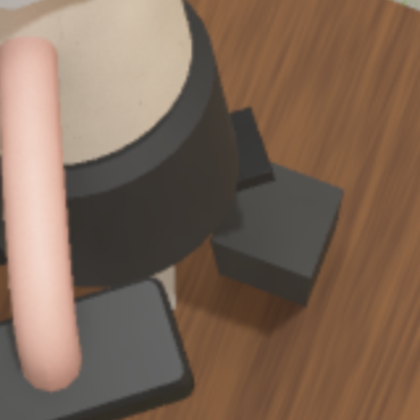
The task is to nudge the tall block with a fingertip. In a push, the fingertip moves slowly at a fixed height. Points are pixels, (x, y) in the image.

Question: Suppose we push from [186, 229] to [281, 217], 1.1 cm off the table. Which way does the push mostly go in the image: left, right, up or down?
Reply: right

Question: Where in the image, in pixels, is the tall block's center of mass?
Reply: [277, 234]

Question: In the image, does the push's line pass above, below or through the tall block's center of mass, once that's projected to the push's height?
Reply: Above it

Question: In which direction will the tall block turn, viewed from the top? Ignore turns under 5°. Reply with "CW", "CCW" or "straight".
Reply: CW
